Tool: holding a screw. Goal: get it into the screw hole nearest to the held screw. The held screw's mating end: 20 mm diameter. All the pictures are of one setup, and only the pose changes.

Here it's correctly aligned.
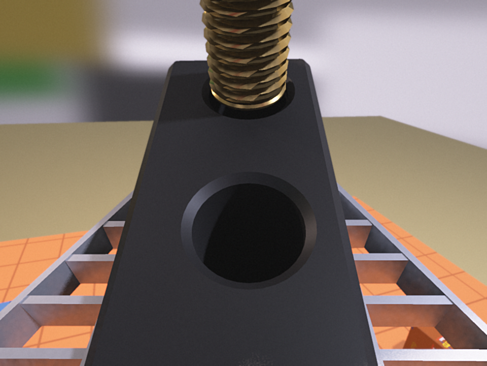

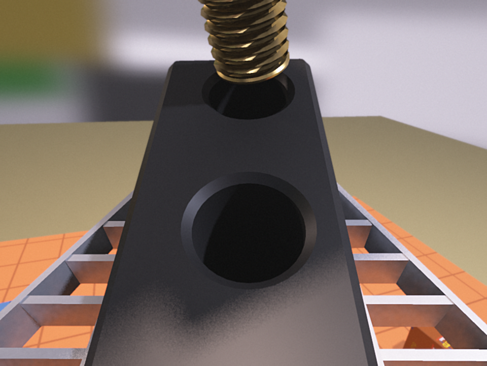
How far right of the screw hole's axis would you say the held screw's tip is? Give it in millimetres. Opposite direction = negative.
1.2
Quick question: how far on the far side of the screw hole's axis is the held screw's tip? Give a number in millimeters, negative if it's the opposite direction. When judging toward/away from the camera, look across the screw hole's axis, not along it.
5.0
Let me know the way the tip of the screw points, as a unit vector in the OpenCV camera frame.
[0.17, 0.65, 0.74]

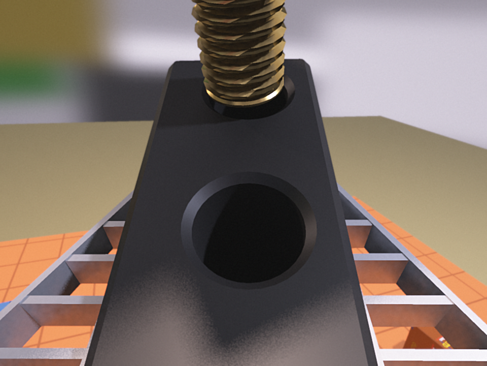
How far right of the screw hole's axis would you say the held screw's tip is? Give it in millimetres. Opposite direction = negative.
-0.9
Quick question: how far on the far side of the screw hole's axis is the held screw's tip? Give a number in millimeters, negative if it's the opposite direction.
-2.7
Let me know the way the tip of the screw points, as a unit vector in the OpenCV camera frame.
[0.06, 0.66, 0.75]
